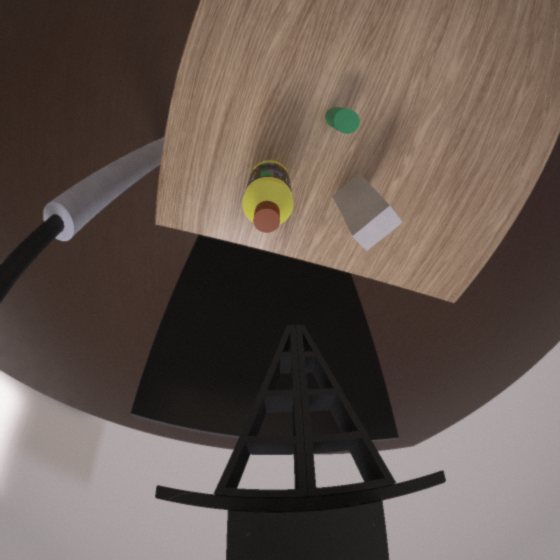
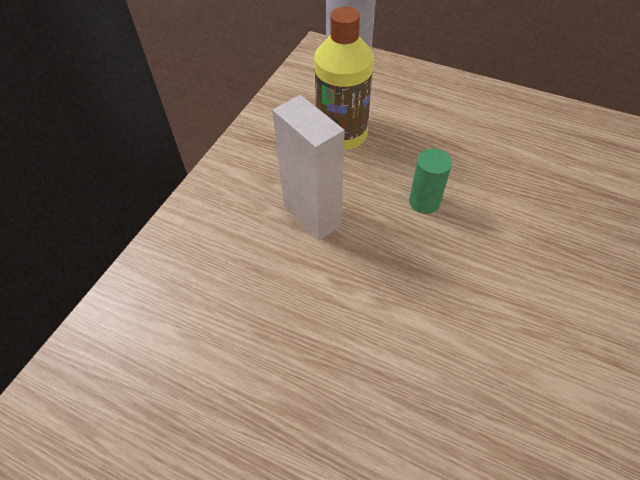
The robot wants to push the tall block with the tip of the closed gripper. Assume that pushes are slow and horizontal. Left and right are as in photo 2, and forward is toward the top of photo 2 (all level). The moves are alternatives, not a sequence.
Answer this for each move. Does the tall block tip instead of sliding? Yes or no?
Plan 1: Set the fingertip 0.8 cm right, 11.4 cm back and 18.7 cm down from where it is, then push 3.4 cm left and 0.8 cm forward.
Yes
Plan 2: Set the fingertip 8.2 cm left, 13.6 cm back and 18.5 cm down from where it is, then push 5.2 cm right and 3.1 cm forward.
Yes
